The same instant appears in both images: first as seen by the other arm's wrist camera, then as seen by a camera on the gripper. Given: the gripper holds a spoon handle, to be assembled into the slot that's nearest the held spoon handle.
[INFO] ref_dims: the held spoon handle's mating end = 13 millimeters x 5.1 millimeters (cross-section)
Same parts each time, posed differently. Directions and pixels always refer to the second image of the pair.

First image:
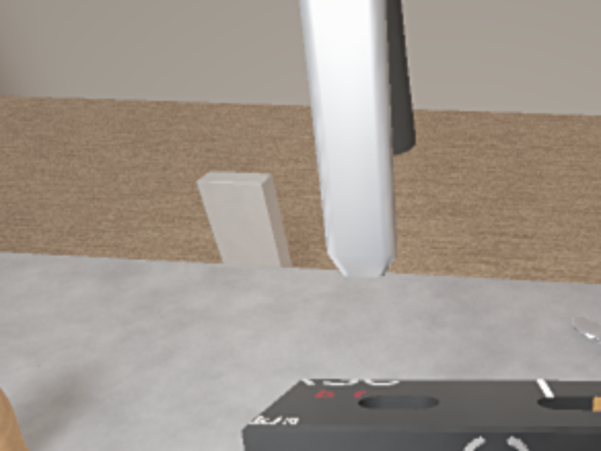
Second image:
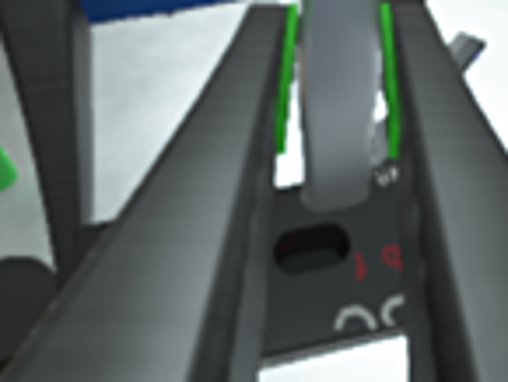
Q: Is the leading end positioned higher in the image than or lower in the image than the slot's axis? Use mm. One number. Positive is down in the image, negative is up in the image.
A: -4.4
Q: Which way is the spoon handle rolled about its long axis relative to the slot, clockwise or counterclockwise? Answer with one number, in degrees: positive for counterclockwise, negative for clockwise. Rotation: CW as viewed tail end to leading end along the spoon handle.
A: -0.7
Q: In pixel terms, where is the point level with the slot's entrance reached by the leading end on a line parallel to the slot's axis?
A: (332, 227)

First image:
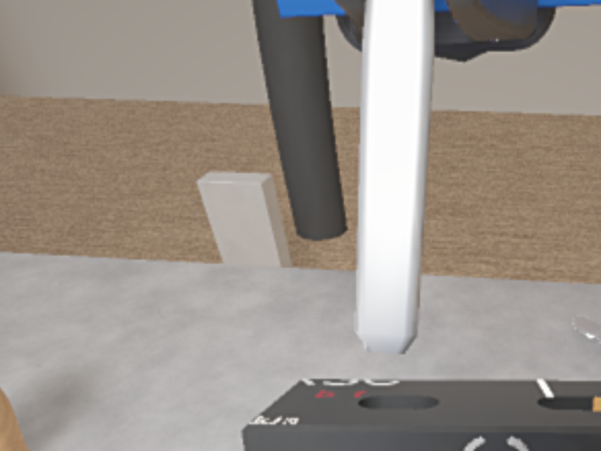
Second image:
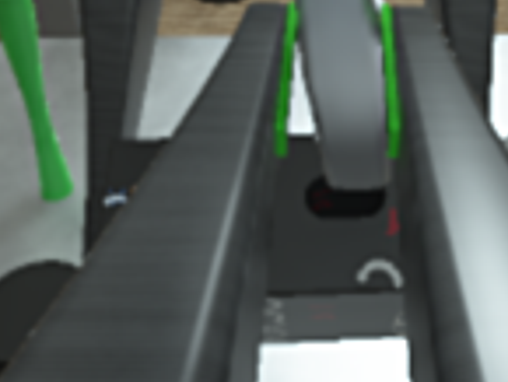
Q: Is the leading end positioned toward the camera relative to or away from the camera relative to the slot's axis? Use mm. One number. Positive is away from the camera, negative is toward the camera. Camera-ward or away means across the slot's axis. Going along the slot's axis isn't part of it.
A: -0.7
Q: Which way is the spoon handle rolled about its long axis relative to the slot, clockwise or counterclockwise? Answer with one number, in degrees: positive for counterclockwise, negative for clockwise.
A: -3.2
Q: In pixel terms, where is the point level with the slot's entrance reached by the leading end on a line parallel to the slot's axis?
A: (357, 200)

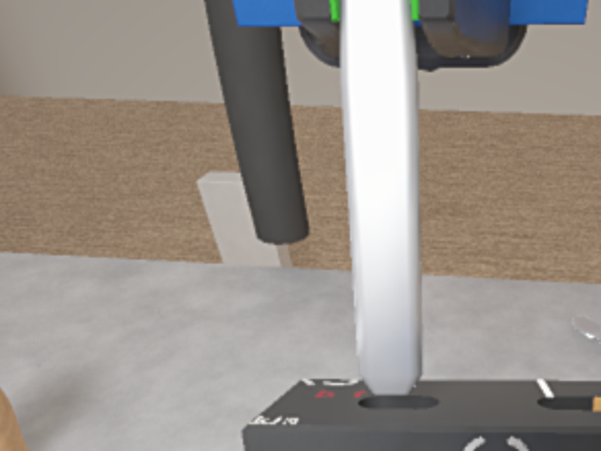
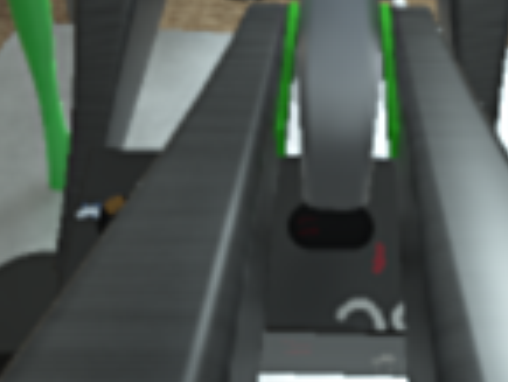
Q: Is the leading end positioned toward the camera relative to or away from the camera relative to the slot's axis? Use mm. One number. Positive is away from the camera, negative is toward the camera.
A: 3.7
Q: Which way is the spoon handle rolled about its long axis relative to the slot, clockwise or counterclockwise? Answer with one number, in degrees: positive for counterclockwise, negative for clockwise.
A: 0.9
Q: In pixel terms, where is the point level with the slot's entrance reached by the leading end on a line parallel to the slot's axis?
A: (336, 207)
